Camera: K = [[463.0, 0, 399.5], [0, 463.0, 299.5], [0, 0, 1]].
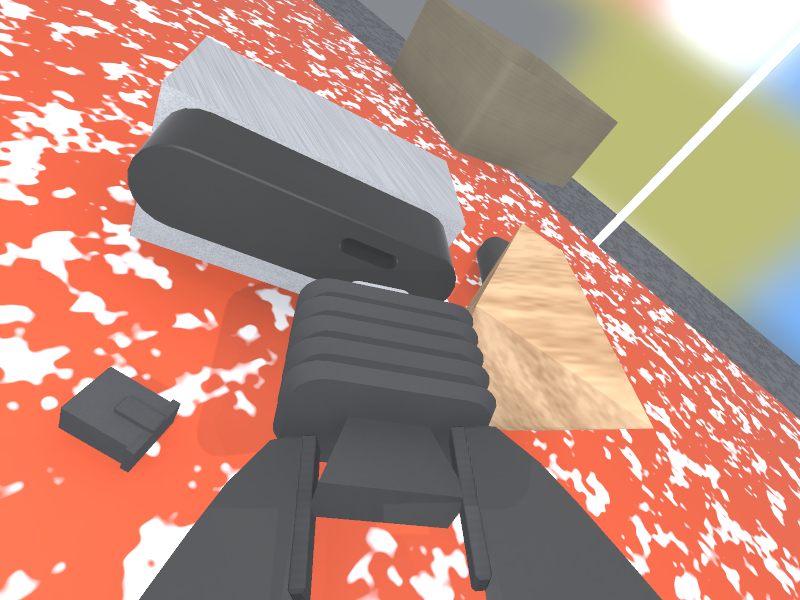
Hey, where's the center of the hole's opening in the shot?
(368,254)
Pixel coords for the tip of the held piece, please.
(379,292)
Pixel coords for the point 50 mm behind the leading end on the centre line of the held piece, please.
(386,472)
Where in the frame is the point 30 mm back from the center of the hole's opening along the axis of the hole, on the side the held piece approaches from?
(371,335)
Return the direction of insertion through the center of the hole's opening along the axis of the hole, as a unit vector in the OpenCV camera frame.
[-0.07, -0.67, 0.74]
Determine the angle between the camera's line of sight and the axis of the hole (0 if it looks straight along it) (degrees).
36°
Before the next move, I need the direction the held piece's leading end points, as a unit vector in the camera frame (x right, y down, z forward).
[-0.06, -0.62, 0.79]
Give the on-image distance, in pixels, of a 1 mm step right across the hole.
3.7
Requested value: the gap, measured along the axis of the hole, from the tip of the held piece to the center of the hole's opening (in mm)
12.4 mm
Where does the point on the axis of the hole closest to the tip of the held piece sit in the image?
(369,284)
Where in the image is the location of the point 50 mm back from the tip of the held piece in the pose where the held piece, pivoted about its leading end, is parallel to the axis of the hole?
(388,483)
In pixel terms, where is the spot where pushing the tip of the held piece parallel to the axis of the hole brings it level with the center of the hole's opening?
(377,262)
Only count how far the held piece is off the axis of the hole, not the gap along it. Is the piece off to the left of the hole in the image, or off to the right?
It's off to the right.
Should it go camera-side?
Yes.
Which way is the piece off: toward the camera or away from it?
Away from the camera, 2.8 mm.
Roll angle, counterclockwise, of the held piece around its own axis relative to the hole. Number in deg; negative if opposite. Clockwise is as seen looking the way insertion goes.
12
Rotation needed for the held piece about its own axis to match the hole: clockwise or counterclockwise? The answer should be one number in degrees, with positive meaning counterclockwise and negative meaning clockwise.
-12
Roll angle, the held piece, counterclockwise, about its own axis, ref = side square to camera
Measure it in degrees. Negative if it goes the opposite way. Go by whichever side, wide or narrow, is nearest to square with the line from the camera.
-17
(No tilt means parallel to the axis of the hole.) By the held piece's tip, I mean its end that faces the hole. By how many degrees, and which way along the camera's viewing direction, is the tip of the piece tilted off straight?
4° away from the camera
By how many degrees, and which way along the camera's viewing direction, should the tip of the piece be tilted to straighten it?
4° toward the camera
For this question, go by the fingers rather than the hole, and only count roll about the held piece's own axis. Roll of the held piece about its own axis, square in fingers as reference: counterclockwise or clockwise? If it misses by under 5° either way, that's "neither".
clockwise
